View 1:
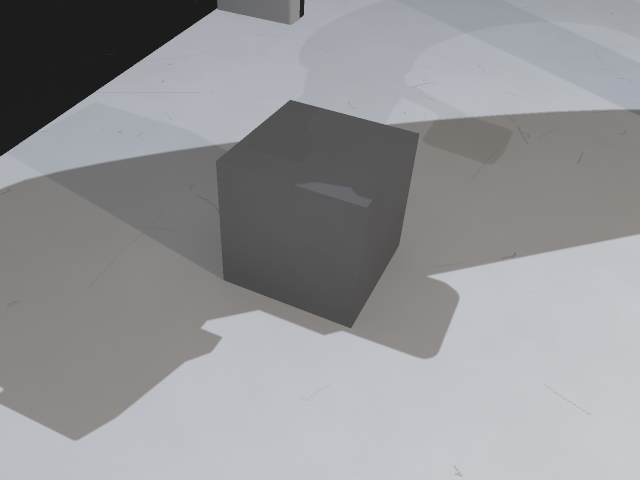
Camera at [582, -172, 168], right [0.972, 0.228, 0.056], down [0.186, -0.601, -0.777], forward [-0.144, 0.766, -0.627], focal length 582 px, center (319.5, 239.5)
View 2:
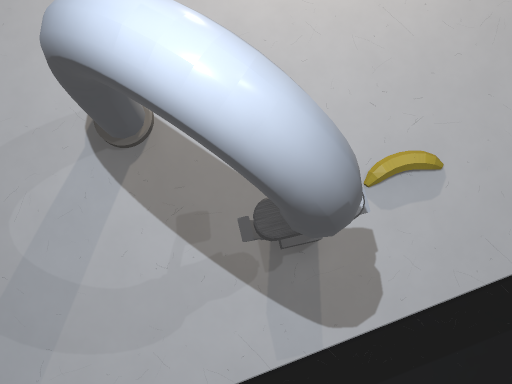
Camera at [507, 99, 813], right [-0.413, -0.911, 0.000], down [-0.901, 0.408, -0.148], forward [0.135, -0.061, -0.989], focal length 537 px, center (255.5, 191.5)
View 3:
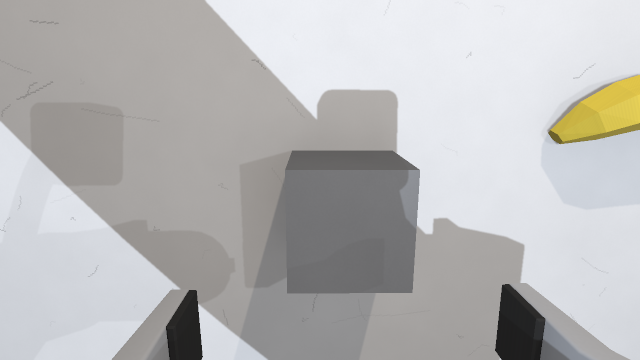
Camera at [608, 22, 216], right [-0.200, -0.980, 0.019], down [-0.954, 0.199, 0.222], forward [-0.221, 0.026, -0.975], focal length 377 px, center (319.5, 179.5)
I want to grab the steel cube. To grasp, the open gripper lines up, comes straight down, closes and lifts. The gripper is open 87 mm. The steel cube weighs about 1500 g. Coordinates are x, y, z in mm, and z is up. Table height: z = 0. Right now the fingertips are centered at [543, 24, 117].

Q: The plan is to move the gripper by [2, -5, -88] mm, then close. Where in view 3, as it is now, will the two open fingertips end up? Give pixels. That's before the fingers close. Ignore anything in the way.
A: [258, 217] and [425, 215]

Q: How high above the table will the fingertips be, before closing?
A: 29 mm

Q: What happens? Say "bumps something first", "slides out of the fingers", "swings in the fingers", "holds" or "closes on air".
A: holds

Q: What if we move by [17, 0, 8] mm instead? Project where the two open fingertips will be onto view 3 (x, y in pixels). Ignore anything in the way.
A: [173, 286] and [506, 280]

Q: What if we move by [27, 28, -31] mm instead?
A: [128, 221] and [371, 218]

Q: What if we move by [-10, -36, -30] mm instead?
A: [324, 280] and [556, 276]

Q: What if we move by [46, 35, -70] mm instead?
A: [141, 155] and [336, 153]
